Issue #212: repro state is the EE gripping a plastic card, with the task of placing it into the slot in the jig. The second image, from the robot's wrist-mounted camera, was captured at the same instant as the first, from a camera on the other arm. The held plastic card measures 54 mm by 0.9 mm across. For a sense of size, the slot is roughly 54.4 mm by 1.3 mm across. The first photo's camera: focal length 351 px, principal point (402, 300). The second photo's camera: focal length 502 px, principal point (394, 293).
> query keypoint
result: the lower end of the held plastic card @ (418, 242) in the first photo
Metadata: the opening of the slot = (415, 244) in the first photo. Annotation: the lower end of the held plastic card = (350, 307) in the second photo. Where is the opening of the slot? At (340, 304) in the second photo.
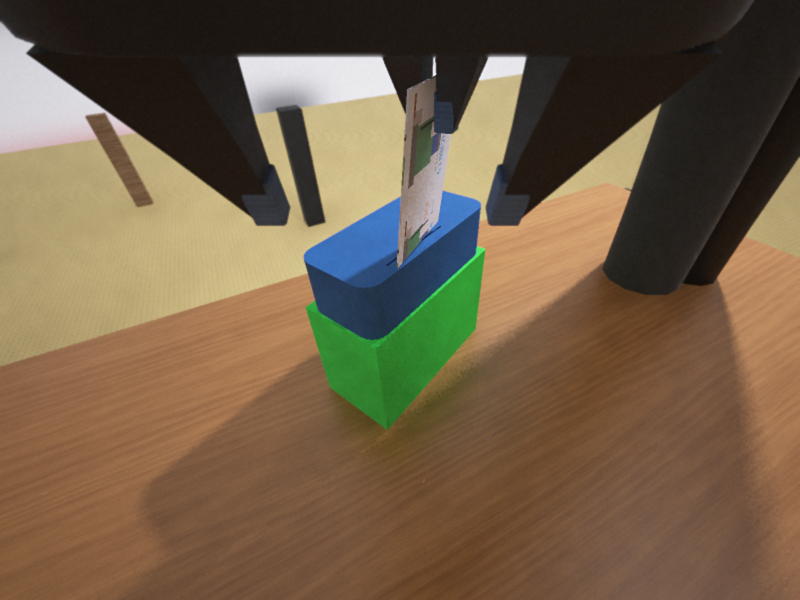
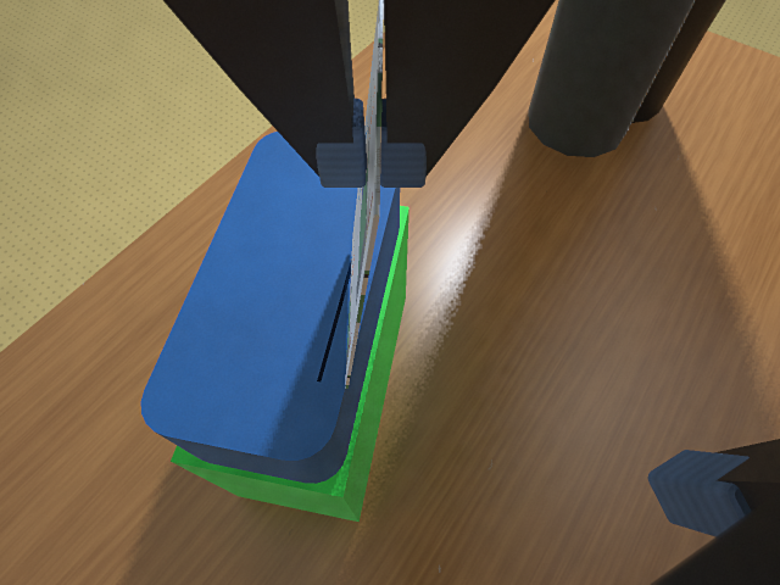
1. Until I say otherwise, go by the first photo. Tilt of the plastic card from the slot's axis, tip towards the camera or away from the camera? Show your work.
Tip at (418, 242)
50 mm back along its center line: (428, 159)
If it were straight, that would be at (417, 155)
The difference has a component of 3.1 px towards the camera
At about 0.7 px/mm, that's 3.1 / 0.7 = 4.4 mm
Its top leans asin(4.4 / 50) = 5° that way, so its tip points away from the camera
Answer: away
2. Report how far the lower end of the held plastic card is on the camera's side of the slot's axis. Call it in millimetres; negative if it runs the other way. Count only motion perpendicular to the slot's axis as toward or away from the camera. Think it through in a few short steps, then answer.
The first photo: tip at (418, 242), slot at (415, 244)
The second photo: tip at (350, 307), slot at (340, 304)
Let g be the gap along the axis, d the offset away from the first photo's camera, and s the offset to the right in the first photo
s ≈ 2.0 mm
In the first photo it looks 0.9 mm out along the axis: 0.85 g + 0.52 d = 0.9
In the second photo it looks -1.5 mm out along the axis: 0.48 g + 0.85 d + 0.21 s = -1.5
Solving: g = 3.7 mm, d = -4.4 mm
Answer: 4.4
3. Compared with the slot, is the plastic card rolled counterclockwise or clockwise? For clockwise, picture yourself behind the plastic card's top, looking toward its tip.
counterclockwise
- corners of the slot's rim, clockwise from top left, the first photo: (386, 264), (439, 226), (440, 227), (388, 265)
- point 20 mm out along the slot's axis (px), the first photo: (414, 214)
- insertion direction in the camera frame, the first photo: [0.05, 0.76, 0.65]
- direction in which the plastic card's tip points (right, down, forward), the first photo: [-0.06, 0.70, 0.71]
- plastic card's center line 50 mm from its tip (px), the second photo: (362, 213)
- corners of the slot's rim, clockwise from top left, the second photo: (356, 240), (360, 240), (321, 379), (317, 378)
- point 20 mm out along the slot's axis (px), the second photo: (334, 272)
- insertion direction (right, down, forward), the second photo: [0.00, 0.49, 0.87]
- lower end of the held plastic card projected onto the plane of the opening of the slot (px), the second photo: (351, 312)
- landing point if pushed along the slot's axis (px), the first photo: (419, 248)
